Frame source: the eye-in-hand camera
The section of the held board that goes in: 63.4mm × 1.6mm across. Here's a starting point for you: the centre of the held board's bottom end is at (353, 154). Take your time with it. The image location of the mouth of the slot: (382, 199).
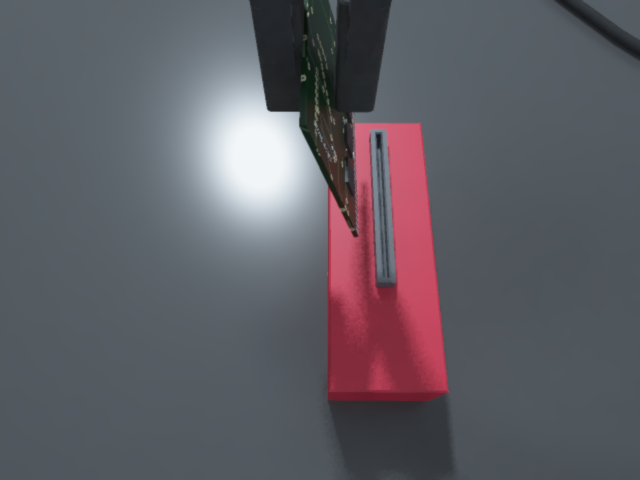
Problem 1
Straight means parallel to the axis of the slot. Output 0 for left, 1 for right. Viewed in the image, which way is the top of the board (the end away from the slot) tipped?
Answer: 0
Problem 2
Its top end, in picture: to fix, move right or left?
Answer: right
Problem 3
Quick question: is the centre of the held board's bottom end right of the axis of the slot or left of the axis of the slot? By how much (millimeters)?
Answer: Left, 13.3 mm
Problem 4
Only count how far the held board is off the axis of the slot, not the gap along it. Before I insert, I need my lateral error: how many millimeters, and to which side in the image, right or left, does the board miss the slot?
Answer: 13.3 mm, left
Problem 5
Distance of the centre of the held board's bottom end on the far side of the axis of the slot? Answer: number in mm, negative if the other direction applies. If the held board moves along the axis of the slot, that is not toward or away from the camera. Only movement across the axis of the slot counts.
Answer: 0.6
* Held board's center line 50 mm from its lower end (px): (312, 39)
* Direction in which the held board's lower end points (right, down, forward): [0.27, 0.42, 0.87]
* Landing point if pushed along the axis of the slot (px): (349, 192)
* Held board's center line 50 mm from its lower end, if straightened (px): (367, 37)
